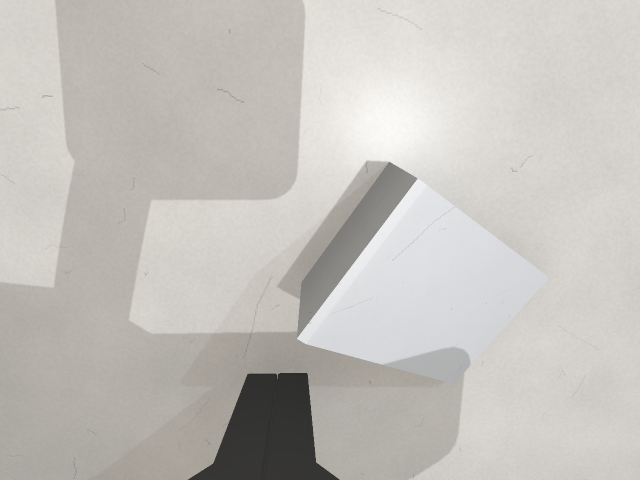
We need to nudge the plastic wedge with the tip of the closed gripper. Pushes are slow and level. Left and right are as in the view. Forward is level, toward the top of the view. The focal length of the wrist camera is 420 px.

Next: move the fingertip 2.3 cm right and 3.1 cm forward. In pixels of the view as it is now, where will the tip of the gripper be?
(372, 274)

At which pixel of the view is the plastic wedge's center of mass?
(410, 278)

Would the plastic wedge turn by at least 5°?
Yes
